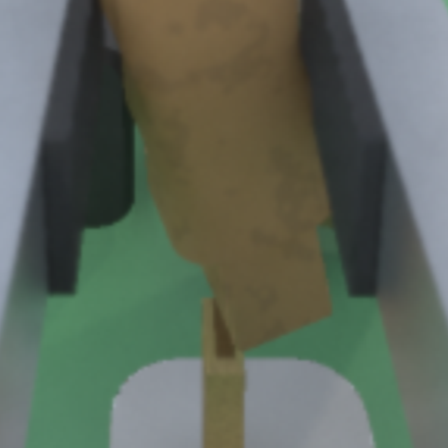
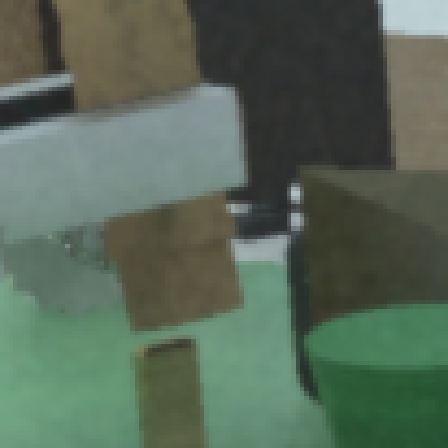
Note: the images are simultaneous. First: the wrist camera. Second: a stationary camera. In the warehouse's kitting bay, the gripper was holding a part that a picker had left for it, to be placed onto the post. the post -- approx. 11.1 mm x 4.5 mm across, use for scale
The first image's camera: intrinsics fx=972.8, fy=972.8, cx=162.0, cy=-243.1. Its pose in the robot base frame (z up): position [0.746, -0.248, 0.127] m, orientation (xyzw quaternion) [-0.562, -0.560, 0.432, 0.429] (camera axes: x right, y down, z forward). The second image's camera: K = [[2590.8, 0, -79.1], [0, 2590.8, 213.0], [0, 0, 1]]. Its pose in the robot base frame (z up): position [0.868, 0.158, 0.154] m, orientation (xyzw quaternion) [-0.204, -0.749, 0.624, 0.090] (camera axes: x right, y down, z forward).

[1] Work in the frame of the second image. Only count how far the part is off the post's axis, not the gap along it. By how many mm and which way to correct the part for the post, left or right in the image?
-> 4.8 mm left
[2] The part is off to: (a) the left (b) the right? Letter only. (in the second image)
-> b
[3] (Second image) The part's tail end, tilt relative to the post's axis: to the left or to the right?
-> Left
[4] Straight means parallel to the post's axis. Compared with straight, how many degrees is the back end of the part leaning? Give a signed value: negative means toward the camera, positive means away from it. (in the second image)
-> +10°
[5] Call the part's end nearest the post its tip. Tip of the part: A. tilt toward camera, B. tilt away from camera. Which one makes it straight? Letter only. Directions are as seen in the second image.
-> B
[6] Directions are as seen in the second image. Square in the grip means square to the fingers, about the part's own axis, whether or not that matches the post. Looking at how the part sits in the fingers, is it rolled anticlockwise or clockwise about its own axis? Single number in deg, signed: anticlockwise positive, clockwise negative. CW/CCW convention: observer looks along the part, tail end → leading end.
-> 16
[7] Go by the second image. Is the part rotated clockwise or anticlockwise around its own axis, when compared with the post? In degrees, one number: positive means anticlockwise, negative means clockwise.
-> 16
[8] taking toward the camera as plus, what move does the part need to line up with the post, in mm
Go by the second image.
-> -2.5 mm
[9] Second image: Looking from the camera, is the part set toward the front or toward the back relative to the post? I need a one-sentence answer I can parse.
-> It is set toward the front.
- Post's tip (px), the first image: (223, 326)
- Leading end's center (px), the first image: (258, 277)
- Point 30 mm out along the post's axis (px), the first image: (225, 107)
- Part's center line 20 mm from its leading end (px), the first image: (227, 140)
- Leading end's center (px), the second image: (188, 319)
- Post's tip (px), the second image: (163, 341)
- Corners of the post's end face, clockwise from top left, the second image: (139, 345), (181, 335), (188, 337), (145, 347)
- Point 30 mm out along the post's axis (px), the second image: (146, 179)
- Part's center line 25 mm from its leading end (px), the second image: (158, 183)
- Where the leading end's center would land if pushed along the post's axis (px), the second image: (190, 342)
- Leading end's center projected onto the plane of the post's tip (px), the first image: (258, 306)
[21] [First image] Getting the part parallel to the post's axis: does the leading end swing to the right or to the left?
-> Left
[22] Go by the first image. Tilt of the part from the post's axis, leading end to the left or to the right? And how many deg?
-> 12° right
